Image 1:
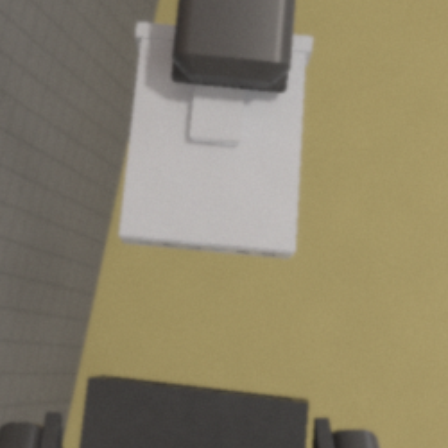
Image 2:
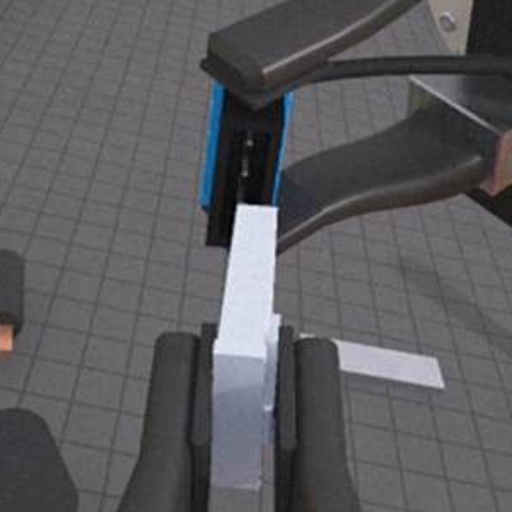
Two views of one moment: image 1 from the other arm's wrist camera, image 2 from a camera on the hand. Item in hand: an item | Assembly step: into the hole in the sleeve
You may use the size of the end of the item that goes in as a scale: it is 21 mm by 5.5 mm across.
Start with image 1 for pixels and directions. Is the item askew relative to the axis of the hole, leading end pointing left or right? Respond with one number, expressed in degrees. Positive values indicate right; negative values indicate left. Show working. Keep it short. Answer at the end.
Leading end at (206, 248)
10 mm back along its center line: (213, 167)
If it were straight, that would be at (214, 166)
The difference has a component of 1.0 px left
At about 8.04 px/mm, that's 1.0 / 8.04 = 0.1 mm
Its tail end leans asin(0.1 / 10) = 1° that way, so its leading end points right
Answer: 1
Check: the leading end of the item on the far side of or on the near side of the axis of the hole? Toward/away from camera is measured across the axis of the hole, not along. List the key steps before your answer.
Image 1: leading end at (206, 248), hole at (200, 388)
Image 2: leading end at (255, 262), hole at (243, 187)
Let g be the gap along the axis, d the offset away from image 1's camera, and s the offset to the right in image 1
s ≈ -0.9 mm
In image 1 it looks 15.9 mm out along the axis: 1.0 g + 0.05 d = 15.9
In image 2 it looks 2.2 mm across the axis (right is positive): -1.0 d - 0.01 s = 2.2
Solving: g = 16.0 mm, d = -2.2 mm
Answer: Near side
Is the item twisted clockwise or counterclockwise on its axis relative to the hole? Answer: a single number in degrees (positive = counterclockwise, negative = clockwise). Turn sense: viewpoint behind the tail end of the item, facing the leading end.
5
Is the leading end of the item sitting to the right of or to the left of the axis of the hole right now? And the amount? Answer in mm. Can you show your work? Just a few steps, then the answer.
Leading end at (206, 248), hole at (200, 388)
Gap along the axis ≈ 16.0 mm
Pushed straight in, it lands at (193, 388)
Its miss has a component of 7.4 px left
Scale that way ≈ 8.51 px/mm
Offset = 7.4 / 8.51 = 0.9 mm
Answer: 0.9 mm left
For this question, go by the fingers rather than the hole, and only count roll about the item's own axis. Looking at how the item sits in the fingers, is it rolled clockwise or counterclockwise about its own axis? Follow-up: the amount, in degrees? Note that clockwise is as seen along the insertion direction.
0°
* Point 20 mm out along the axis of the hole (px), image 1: (216, 218)
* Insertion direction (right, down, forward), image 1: [-0.10, 0.95, -0.29]
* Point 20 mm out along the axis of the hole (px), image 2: (239, 276)
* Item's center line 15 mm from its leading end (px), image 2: (246, 343)
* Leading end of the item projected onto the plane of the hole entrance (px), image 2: (257, 192)
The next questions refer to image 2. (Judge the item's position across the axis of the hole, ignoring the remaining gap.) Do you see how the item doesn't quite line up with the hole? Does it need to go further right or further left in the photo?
It needs to go further left.
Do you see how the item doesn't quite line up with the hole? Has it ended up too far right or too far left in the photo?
It's ended up too far right.
